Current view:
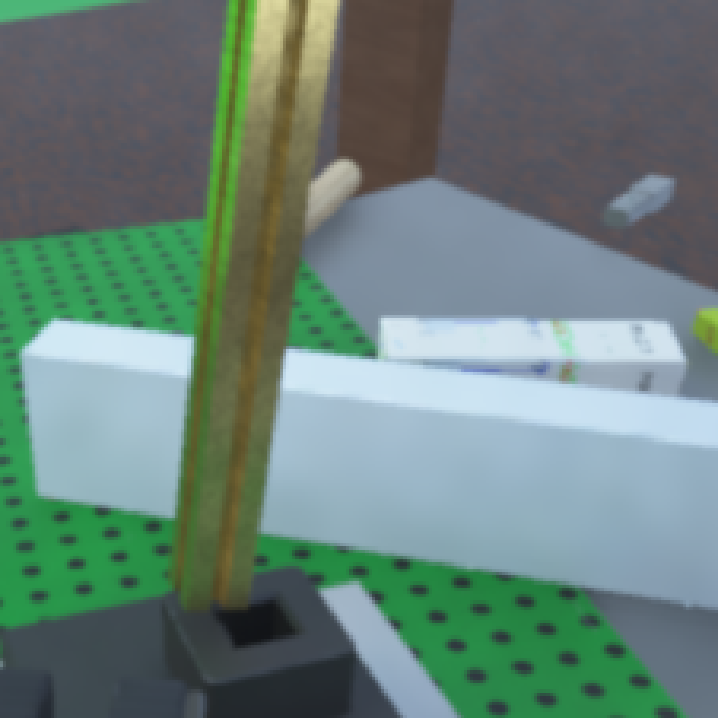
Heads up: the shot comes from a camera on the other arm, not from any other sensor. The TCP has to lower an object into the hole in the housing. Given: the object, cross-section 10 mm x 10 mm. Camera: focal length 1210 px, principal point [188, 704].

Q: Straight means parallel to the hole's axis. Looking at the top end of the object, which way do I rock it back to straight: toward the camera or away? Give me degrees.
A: Toward the camera, 7.3°

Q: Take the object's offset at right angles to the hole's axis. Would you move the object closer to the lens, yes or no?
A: Yes

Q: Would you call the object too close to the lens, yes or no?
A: No

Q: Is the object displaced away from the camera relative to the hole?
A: Yes

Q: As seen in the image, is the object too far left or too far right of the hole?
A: Too far left

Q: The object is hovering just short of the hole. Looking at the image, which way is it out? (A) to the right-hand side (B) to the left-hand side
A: B

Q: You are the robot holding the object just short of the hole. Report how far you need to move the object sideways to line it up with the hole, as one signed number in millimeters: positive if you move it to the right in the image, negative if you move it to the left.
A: +7.8 mm

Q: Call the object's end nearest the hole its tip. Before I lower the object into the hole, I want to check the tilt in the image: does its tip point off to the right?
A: No

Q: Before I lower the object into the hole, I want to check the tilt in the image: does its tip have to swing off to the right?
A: Yes
